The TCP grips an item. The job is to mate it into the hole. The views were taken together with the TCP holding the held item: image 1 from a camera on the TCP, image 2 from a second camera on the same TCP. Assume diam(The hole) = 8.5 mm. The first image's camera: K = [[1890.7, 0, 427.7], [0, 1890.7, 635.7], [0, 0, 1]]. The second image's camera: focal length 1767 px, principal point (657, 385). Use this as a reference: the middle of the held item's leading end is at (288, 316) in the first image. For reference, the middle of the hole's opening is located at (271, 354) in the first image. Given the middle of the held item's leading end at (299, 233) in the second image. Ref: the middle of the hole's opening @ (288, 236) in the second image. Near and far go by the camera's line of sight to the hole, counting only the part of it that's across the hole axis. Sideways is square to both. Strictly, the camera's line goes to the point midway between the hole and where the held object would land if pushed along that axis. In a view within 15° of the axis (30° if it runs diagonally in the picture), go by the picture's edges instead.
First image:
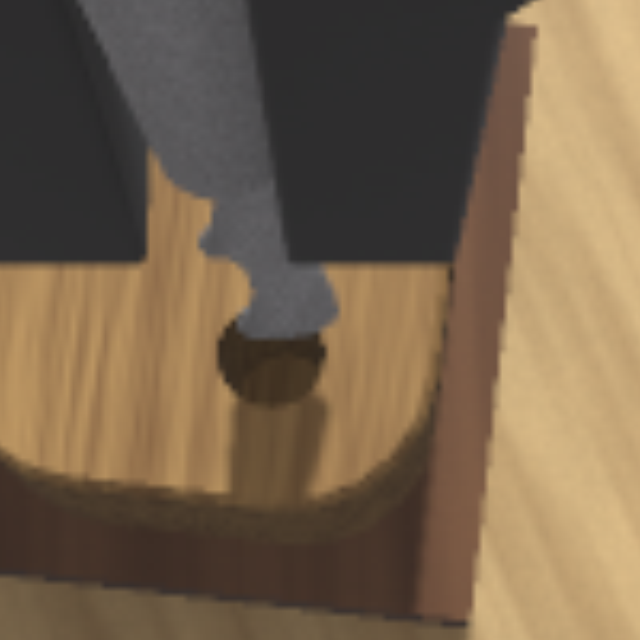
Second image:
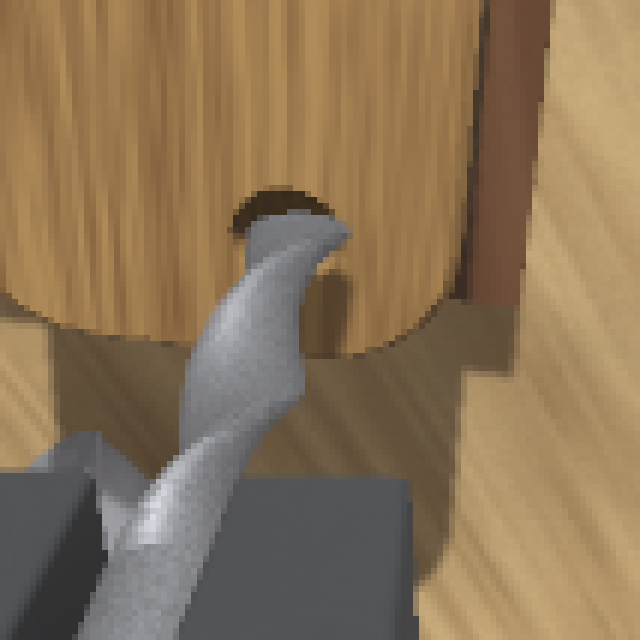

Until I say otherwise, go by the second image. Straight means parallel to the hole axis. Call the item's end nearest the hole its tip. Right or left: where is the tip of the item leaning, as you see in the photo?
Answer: right

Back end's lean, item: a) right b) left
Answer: b

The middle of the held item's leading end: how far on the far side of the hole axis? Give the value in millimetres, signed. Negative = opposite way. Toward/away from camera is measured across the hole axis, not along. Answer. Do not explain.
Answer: -2.7

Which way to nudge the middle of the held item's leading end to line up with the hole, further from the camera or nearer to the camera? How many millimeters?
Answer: 2.7 mm further
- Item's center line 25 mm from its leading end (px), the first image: (247, 208)
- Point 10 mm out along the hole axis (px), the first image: (259, 319)
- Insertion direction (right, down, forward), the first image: [0.00, 0.11, 0.99]
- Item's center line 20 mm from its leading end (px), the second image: (238, 401)
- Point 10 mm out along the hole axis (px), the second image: (264, 313)
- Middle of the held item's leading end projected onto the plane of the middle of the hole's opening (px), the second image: (305, 211)
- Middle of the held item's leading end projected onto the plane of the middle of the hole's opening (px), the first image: (291, 326)

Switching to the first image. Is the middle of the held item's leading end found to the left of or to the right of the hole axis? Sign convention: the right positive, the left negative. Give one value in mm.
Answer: 2.1
